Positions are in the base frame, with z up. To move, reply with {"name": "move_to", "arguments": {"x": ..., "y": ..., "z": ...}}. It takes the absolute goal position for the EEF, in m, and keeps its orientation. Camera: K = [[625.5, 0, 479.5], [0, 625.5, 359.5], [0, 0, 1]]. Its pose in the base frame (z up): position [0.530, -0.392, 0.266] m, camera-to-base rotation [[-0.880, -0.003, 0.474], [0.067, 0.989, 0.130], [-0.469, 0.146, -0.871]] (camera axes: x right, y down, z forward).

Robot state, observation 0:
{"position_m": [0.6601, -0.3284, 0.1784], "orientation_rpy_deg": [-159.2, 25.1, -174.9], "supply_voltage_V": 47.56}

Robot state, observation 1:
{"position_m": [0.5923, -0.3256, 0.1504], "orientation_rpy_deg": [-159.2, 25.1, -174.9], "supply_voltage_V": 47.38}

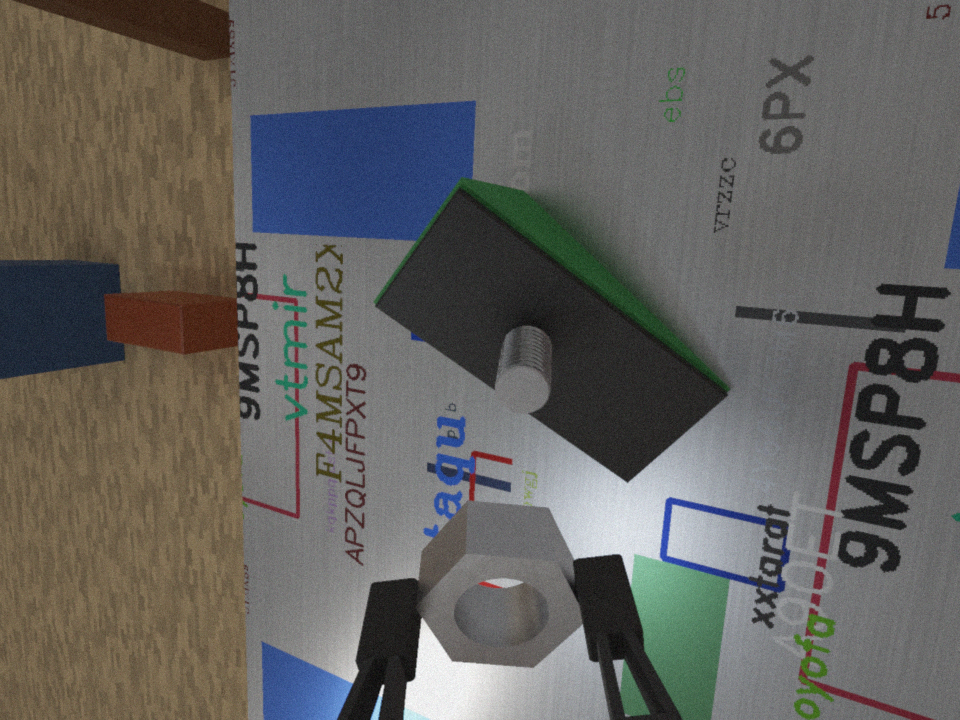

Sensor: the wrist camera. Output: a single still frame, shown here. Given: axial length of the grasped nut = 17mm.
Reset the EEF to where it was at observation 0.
{"name": "move_to", "arguments": {"x": 0.6601, "y": -0.3284, "z": 0.1784}}
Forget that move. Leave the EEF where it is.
{"name": "move_to", "arguments": {"x": 0.5923, "y": -0.3256, "z": 0.1504}}
